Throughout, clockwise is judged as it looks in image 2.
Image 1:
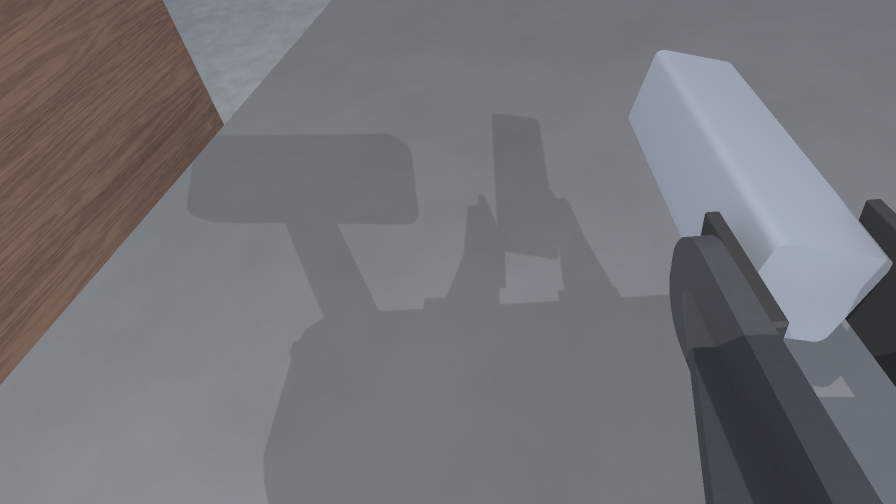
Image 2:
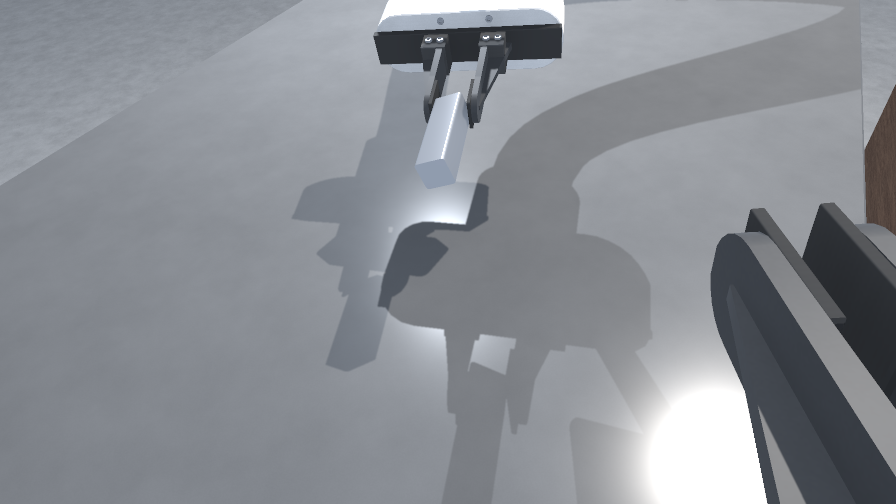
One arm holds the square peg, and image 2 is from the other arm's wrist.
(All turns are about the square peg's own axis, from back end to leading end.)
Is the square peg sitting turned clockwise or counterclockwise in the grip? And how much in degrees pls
counterclockwise, 16°
